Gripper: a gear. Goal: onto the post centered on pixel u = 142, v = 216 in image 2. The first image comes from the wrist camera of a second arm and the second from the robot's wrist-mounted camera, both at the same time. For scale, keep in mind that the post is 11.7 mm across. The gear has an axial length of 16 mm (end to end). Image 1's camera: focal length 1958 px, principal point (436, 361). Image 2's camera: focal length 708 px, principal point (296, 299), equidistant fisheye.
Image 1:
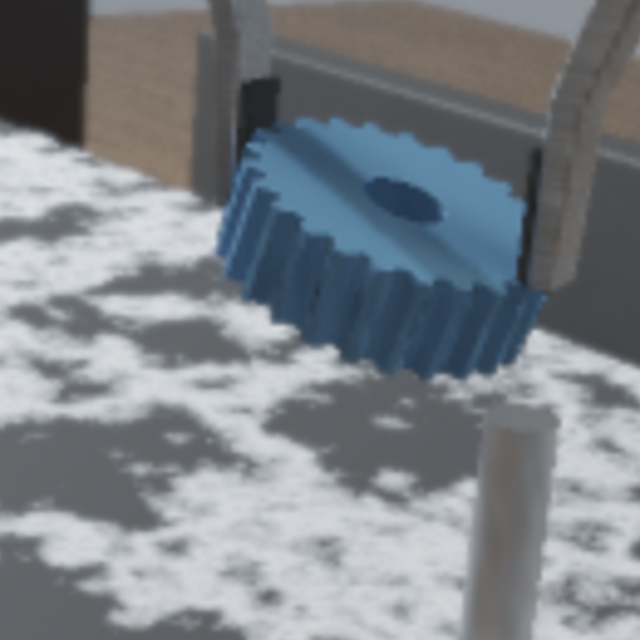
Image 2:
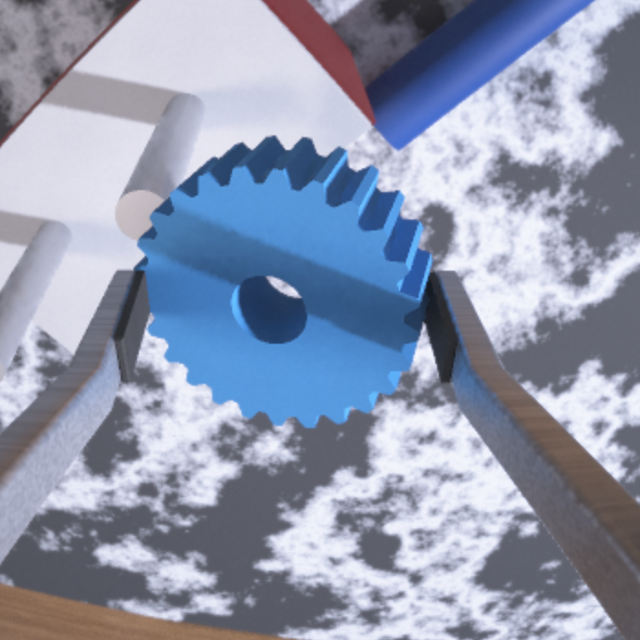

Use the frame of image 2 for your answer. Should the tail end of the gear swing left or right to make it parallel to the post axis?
right
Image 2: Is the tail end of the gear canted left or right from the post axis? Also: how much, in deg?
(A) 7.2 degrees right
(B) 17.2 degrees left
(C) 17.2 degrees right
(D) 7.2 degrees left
B
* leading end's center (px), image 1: (371, 288)
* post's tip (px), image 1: (522, 417)
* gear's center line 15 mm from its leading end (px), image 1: (403, 206)
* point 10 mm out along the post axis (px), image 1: (529, 354)
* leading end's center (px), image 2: (296, 266)
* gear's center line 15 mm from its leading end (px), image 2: (270, 307)
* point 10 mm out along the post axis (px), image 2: (133, 240)
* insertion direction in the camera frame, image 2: [-0.01, -0.55, 0.84]
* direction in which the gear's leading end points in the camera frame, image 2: [0.29, -0.50, 0.82]
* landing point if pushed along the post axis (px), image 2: (295, 236)
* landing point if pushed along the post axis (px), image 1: (365, 359)
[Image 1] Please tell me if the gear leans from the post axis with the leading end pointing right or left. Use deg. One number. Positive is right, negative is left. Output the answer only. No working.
-14.7
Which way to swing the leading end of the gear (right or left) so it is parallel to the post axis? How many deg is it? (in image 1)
right, 14.7 degrees
